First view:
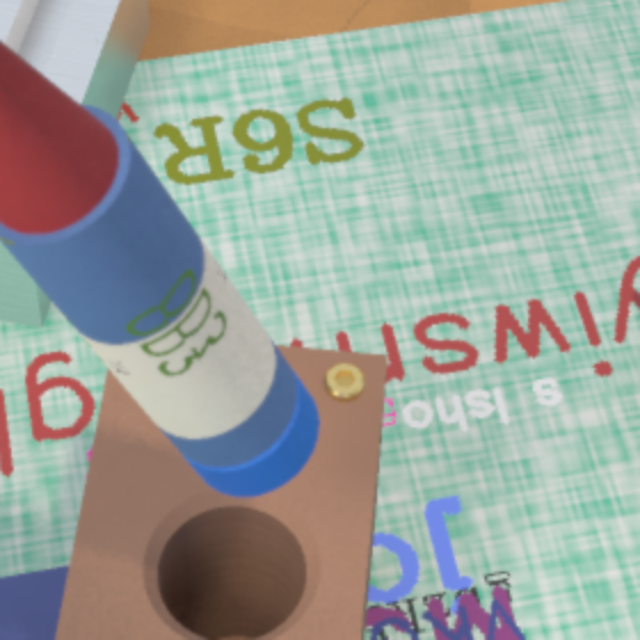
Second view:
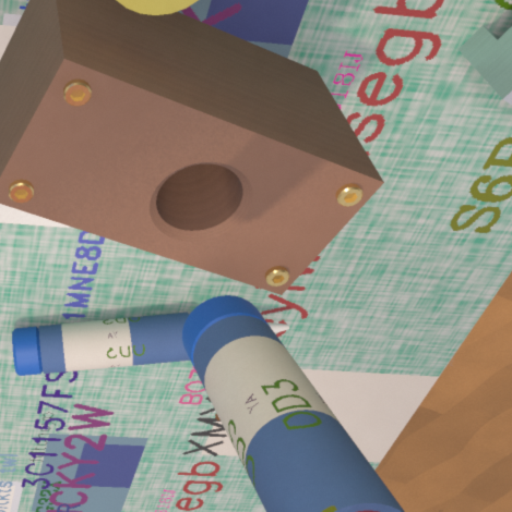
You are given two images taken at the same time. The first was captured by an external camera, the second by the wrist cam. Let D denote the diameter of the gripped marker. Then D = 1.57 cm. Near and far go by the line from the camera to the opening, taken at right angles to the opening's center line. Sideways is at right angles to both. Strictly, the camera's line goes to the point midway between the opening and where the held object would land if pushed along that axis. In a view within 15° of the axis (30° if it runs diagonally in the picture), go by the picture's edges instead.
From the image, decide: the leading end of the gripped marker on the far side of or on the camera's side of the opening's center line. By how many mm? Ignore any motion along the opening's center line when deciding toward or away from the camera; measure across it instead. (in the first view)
camera's side, 1.7 mm
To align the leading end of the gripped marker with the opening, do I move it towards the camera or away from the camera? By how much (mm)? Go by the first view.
away, 1.7 mm
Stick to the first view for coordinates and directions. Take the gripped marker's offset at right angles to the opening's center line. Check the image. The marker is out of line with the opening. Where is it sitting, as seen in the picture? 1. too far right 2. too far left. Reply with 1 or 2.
1
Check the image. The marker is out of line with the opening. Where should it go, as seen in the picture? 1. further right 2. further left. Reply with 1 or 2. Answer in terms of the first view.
2
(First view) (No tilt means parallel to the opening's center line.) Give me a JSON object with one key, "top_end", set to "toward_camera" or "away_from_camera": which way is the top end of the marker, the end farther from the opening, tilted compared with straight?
{"top_end": "toward_camera"}
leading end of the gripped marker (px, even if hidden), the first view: (257, 437)
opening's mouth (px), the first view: (232, 566)
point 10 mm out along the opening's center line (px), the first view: (230, 528)
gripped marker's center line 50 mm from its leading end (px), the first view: (86, 216)
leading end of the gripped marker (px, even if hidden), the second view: (221, 329)
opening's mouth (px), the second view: (200, 203)
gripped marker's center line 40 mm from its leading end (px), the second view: (302, 462)
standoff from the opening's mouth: 34.6 mm
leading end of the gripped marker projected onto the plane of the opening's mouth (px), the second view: (187, 213)
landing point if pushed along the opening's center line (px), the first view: (259, 577)
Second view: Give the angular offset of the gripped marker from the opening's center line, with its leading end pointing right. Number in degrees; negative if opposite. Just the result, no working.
-8.7
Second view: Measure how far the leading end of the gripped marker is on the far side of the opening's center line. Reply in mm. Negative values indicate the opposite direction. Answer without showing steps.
1.8
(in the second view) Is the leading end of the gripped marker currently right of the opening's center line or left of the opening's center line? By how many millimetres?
left, 3.4 mm
